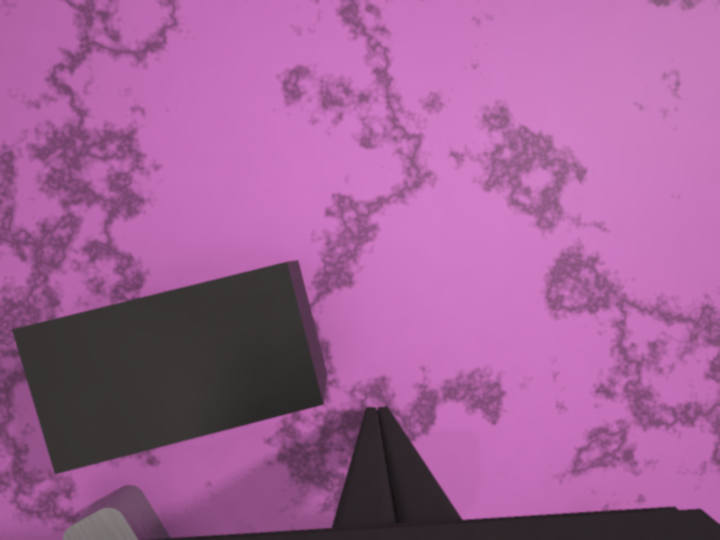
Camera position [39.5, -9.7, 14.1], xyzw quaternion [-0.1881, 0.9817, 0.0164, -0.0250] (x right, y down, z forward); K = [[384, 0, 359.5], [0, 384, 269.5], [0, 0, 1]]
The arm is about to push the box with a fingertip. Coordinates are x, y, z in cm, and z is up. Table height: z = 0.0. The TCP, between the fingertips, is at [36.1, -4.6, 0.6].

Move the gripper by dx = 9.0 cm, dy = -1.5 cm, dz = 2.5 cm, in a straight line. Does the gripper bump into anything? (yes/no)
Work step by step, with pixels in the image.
Path of the gripper's tip: [377, 422] to [108, 300]
Height above the table: 0.6 cm to 3.1 cm
After 1.9 cm, a finger hits the box at [321, 386].
Answer: yes

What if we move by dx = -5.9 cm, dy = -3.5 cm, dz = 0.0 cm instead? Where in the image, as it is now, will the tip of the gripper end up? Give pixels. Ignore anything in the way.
[560, 390]

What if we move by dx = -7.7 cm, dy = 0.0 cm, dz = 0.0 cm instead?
[569, 494]
